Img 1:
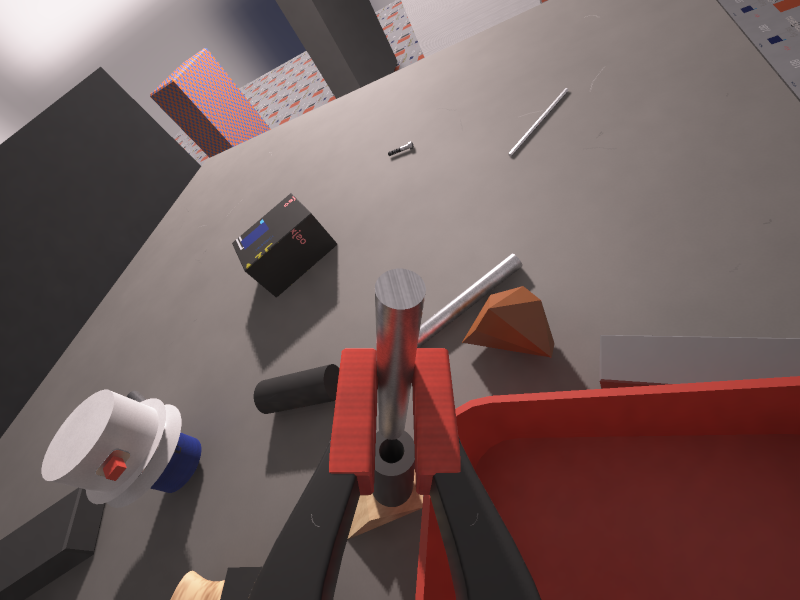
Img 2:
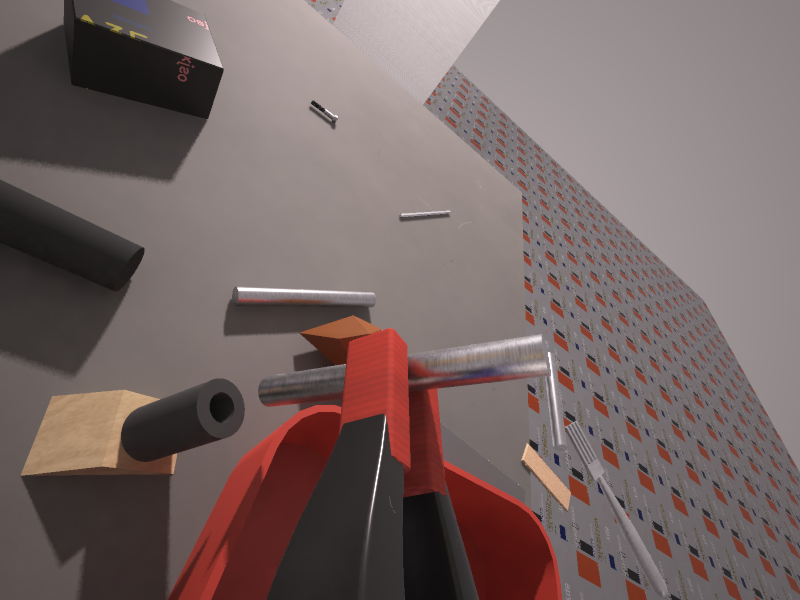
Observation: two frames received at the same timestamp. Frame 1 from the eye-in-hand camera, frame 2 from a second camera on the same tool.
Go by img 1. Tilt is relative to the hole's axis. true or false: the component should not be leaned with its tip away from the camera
true
